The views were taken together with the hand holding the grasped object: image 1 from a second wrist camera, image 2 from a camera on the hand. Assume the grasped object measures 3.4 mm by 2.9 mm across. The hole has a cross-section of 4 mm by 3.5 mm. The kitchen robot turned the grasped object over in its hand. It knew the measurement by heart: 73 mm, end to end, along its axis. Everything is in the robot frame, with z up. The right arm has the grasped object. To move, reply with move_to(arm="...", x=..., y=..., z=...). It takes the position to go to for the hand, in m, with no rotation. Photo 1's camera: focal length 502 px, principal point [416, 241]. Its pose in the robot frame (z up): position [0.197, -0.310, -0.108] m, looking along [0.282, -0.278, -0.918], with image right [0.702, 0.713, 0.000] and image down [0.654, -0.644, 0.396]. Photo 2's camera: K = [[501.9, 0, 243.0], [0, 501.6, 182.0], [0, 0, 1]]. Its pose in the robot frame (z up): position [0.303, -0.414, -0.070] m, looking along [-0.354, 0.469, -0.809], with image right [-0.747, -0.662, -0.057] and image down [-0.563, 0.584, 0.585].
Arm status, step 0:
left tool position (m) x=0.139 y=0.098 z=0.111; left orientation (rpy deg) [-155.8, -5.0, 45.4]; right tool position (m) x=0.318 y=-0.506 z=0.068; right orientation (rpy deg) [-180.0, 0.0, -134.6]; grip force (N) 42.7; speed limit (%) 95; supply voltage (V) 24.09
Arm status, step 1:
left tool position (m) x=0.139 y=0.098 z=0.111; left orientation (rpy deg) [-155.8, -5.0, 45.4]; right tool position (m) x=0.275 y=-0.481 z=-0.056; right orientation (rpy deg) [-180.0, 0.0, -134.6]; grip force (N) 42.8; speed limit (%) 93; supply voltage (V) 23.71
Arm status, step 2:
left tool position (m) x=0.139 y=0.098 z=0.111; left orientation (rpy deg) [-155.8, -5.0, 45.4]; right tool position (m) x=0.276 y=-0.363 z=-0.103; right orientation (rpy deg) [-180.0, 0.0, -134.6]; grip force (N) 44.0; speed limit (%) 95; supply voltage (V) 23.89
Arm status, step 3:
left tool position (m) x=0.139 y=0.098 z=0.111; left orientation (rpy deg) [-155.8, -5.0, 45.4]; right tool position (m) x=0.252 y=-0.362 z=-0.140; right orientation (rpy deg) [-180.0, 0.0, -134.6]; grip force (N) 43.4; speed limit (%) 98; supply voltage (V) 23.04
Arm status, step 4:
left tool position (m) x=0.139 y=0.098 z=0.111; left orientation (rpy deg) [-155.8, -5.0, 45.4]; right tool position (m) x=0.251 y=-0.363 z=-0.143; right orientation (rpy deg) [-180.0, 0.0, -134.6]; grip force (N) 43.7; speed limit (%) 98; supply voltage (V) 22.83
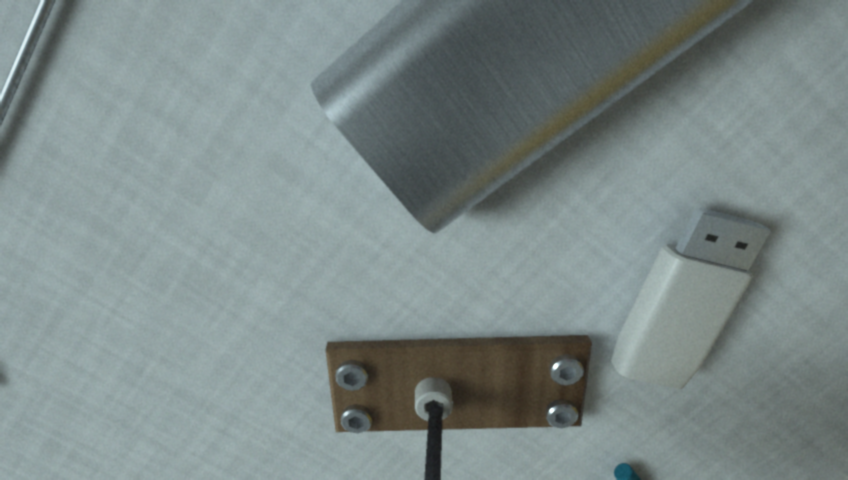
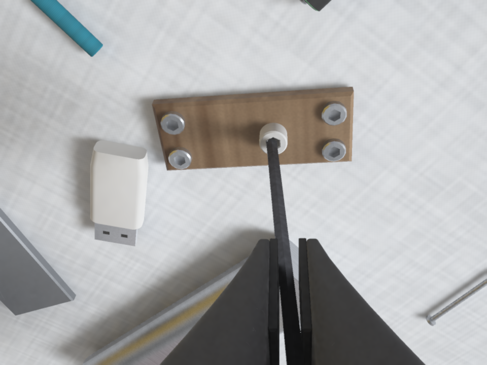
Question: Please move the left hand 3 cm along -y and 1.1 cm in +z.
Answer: move_to(arm="left", x=0.139, y=0.068, z=0.122)
